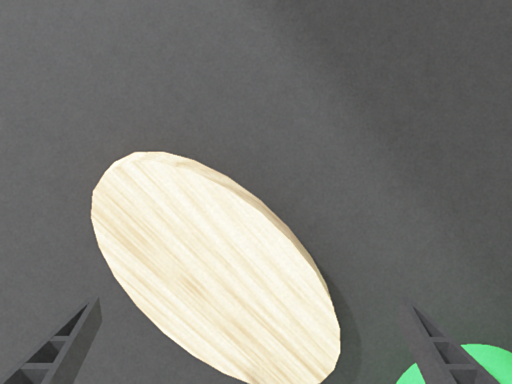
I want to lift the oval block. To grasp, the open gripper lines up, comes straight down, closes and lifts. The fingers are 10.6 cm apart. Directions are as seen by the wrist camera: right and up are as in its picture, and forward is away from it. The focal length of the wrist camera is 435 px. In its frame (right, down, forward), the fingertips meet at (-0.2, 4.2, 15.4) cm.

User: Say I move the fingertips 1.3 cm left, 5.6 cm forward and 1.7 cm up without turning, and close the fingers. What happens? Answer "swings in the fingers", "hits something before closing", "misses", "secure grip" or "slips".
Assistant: hits something before closing

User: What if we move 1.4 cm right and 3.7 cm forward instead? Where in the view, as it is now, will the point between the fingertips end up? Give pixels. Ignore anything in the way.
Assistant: (282, 286)

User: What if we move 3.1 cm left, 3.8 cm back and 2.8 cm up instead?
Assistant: (134, 243)
